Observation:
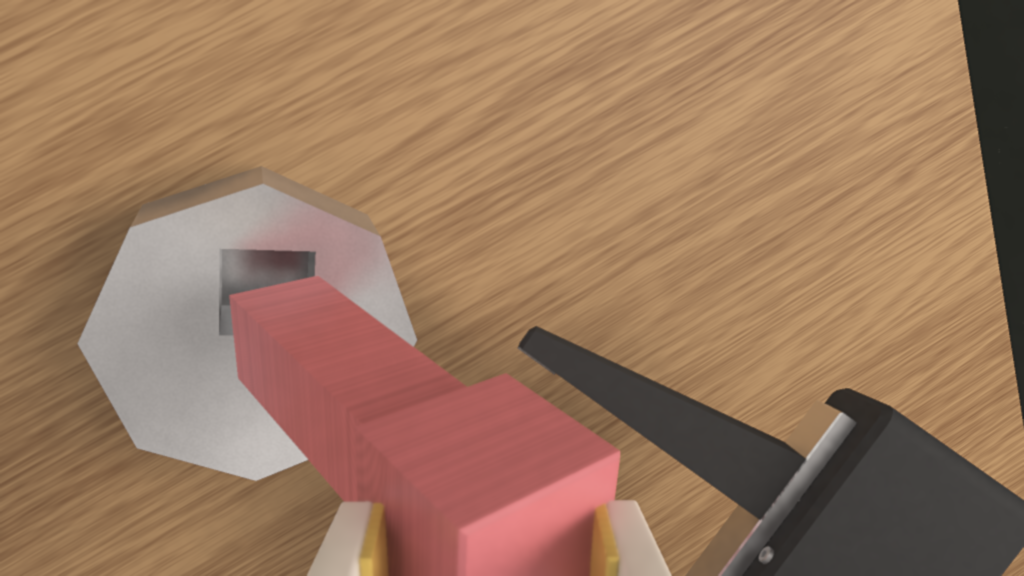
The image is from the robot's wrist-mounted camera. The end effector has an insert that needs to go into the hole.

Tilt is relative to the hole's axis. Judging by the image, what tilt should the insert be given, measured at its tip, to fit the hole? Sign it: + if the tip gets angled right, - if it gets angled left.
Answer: 21°

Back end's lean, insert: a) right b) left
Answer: a

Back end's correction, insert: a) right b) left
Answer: b

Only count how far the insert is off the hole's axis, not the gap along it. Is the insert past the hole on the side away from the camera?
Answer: Yes

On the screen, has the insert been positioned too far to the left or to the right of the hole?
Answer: It has been positioned too far to the right.

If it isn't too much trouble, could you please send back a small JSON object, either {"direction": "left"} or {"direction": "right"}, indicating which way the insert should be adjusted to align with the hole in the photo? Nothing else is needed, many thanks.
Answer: {"direction": "left"}

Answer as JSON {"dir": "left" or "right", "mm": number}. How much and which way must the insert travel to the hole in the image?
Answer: {"dir": "left", "mm": 2.0}

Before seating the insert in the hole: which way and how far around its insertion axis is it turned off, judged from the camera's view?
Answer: counterclockwise 6°

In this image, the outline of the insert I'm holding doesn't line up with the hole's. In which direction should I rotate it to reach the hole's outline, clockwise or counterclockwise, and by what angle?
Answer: Clockwise, 6°.

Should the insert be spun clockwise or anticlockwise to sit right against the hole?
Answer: clockwise

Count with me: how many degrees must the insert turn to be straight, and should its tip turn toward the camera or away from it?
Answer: 4 degrees, away from the camera.
